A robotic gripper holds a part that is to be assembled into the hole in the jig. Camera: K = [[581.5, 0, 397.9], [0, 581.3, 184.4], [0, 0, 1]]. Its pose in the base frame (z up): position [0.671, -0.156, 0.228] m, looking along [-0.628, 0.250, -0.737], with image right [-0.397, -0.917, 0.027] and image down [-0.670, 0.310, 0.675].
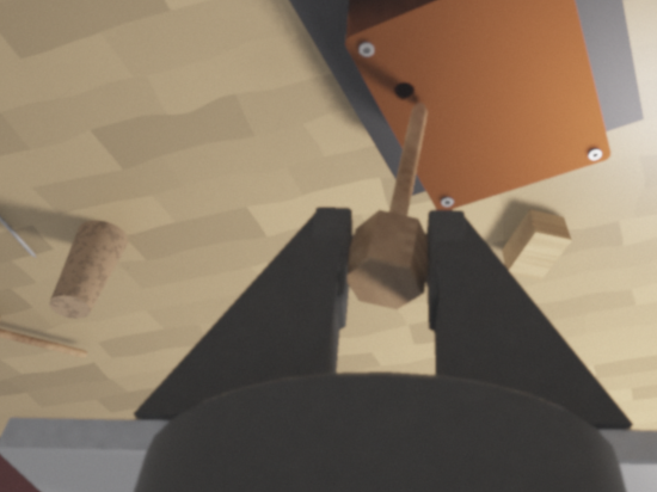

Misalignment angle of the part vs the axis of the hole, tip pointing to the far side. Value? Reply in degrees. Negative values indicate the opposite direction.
1
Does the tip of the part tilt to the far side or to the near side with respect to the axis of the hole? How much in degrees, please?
far side, 1 degree
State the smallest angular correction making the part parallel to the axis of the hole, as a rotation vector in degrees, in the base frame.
[9, -4, 0]
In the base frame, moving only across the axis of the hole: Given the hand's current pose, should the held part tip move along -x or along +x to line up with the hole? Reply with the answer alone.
+x
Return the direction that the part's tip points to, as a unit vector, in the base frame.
[-0.07, -0.16, -0.99]
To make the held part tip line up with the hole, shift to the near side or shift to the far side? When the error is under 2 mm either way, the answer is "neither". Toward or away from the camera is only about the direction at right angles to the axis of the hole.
near side
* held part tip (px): [420, 106]
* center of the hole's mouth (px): [404, 91]
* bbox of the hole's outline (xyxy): [394, 83, 413, 99]
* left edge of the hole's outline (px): [394, 92]
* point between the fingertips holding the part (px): [389, 226]
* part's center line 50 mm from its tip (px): [397, 215]
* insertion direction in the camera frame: [-0.03, -0.67, 0.74]
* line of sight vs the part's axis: 35 degrees
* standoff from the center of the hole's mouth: 1.7 mm
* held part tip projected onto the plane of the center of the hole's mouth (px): [420, 103]
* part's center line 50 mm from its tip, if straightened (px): [431, 217]
